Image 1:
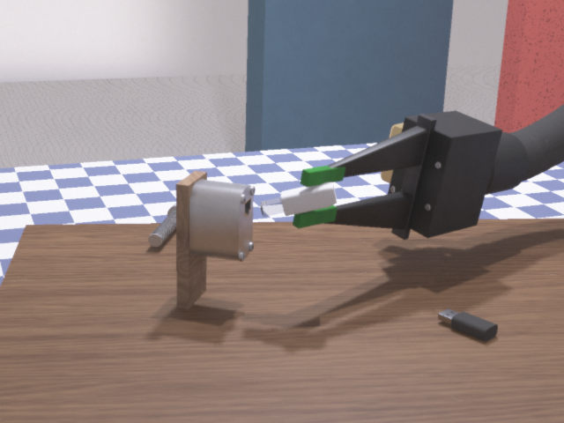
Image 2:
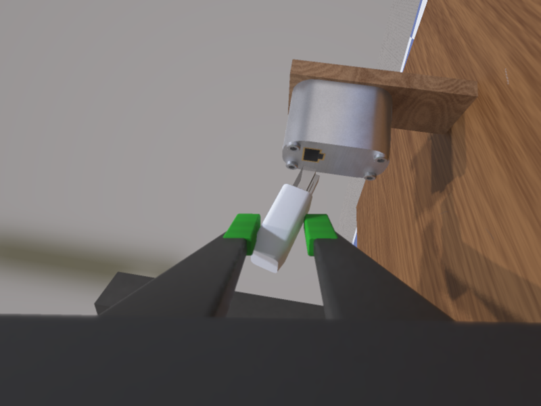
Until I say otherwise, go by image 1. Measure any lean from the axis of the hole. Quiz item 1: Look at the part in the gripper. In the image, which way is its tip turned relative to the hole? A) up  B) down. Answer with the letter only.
B

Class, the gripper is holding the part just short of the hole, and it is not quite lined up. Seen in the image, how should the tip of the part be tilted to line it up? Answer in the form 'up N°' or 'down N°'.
up 19°

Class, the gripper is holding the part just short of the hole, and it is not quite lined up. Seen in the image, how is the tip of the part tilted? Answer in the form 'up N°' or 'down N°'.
down 19°

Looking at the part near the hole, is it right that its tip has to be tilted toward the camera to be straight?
No

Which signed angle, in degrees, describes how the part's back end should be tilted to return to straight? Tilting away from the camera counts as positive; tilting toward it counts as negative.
-8°

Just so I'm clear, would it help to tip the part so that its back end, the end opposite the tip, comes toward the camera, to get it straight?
Yes
